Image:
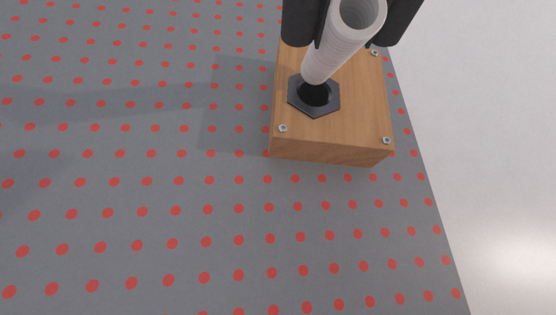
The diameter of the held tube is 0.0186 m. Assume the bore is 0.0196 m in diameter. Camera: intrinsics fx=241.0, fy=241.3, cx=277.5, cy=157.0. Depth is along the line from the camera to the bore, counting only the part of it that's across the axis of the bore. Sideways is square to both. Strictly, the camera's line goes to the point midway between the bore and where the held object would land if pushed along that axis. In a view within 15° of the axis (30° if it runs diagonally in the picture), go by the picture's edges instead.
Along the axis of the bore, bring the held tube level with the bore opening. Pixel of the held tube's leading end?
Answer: (312, 77)
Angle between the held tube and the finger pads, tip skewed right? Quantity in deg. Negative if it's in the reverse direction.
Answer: 1.6
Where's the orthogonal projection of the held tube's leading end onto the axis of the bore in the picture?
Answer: (317, 84)
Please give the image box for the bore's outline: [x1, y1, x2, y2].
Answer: [299, 79, 329, 104]
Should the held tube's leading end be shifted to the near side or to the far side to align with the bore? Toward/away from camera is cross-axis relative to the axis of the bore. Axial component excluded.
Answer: near side
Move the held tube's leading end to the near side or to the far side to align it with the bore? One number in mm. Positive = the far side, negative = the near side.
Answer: -10
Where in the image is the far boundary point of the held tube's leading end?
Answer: (321, 55)
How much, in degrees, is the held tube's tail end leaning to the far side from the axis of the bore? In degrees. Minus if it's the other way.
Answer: -28.7
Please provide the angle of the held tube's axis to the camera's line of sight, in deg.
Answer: 17.7 degrees
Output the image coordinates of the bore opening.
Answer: (314, 91)
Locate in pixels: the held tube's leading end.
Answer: (315, 69)
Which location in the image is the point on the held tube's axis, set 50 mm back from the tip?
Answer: (338, 36)
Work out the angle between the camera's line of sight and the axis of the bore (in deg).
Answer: 41.3 degrees
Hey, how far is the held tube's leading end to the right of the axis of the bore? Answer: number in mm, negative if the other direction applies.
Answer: -4
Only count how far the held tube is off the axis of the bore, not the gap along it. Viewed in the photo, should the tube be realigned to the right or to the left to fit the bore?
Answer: Right
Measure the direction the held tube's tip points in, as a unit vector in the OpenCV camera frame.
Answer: [-0.04, -0.10, 0.99]
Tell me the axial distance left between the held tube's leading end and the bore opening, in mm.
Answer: 7 mm
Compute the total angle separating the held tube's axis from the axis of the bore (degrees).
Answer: 29.1 degrees
